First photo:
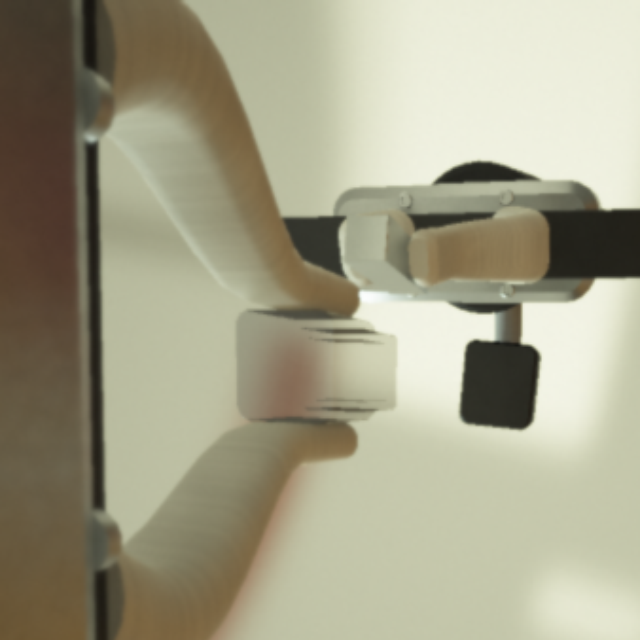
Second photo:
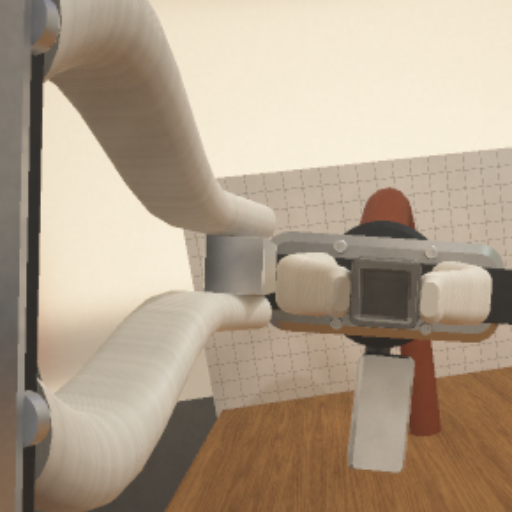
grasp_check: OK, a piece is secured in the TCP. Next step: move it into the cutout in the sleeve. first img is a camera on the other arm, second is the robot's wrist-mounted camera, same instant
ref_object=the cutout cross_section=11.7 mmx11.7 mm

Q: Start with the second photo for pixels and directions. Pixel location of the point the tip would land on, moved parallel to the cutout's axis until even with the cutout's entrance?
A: [263, 267]
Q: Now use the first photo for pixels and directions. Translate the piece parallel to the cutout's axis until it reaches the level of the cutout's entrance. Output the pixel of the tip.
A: [342, 226]
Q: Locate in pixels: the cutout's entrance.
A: [363, 371]
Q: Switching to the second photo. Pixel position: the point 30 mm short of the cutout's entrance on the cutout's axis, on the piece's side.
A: [381, 303]
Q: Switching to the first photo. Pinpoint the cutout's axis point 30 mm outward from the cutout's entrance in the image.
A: [418, 375]
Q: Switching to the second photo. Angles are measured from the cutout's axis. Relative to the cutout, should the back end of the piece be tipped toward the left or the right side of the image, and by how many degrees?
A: Toward the left side, 8 degrees
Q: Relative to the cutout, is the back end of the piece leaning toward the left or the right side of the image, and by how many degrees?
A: Toward the right side, 8 degrees
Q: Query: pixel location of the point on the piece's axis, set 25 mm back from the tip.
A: [234, 264]
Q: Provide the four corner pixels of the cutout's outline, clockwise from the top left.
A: [361, 269], [410, 272], [406, 321], [358, 318]
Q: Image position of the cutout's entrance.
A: [384, 295]
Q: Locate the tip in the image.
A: [252, 267]
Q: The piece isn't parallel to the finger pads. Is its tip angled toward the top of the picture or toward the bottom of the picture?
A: Up
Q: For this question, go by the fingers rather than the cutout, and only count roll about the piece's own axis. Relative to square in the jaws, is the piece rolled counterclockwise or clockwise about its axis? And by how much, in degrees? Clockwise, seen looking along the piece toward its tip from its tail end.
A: 0°
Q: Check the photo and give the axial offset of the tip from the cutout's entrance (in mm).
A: 9.9 mm
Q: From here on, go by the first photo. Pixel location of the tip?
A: [365, 238]
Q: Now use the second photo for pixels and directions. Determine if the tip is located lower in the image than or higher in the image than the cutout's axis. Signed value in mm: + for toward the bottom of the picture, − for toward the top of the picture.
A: -6.7
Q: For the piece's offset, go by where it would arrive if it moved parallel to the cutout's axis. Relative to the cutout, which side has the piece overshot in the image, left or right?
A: Left
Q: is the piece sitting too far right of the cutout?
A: no
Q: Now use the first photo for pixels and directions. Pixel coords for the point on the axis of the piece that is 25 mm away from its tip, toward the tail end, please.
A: [408, 274]
